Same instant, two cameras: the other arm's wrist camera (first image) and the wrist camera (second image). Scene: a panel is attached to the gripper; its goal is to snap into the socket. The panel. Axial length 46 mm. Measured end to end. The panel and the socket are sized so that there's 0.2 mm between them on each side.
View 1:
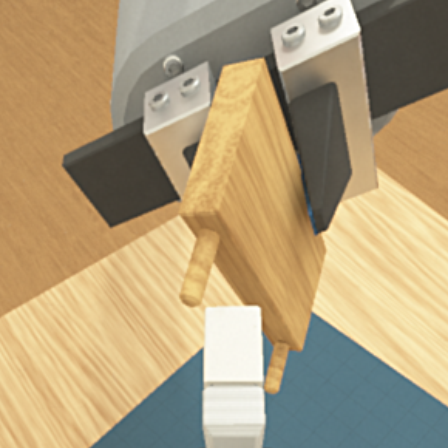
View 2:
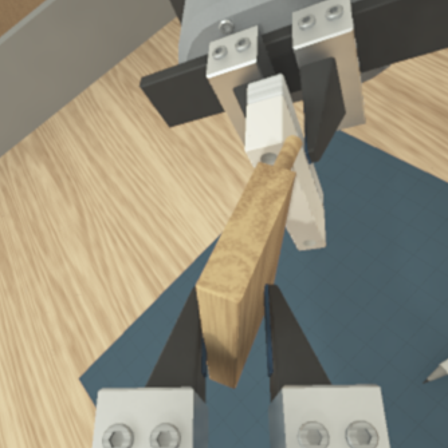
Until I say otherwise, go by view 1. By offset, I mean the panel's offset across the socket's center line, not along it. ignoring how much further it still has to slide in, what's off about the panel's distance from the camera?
it's too close

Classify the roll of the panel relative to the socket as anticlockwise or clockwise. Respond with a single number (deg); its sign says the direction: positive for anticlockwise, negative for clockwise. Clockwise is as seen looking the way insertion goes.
-21

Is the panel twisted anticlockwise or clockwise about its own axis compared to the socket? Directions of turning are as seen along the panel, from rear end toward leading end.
clockwise

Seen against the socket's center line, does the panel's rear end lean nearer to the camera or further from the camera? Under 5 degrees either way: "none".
nearer

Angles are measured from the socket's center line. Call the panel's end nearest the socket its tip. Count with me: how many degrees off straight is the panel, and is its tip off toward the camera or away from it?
13 degrees, away from the camera.

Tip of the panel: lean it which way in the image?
Right
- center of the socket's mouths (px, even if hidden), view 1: (233, 383)
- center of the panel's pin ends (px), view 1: (237, 356)
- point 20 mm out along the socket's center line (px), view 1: (232, 312)
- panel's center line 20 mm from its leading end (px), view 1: (260, 274)
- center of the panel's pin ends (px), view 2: (283, 205)
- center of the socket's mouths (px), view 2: (292, 207)
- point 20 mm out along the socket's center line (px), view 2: (293, 268)
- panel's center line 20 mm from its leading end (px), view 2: (258, 261)
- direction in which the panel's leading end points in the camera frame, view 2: [0.38, -0.79, 0.47]
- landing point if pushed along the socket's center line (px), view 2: (282, 196)
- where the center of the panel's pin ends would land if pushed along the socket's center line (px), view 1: (238, 368)

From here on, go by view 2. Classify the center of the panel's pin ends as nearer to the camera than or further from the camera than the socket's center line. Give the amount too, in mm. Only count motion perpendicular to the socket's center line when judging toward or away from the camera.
nearer, 6 mm

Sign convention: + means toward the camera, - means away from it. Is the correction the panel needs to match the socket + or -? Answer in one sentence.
The correction is -.

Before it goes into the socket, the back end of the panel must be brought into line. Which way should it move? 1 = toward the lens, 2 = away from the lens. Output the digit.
2

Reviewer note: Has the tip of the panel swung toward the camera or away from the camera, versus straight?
The tip has swung 9° away from the camera.
